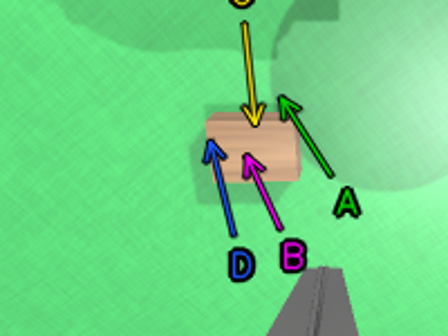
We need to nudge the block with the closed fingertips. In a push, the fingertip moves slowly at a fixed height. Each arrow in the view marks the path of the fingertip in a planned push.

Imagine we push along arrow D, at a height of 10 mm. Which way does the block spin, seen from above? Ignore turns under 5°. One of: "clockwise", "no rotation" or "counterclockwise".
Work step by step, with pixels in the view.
The push goes from (233, 234) to (210, 141).
In the view, it goes mostly up.
The center of mass is at (255, 146).
The push's line passes left of the center of mass.
Pushing up, left of the center of mass, turns it clockwise.
Answer: clockwise
